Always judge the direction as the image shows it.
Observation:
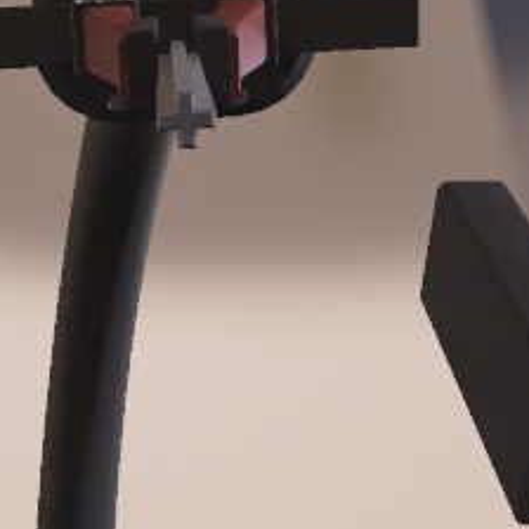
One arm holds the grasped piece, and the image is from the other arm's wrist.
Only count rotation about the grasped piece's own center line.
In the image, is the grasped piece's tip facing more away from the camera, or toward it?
Toward
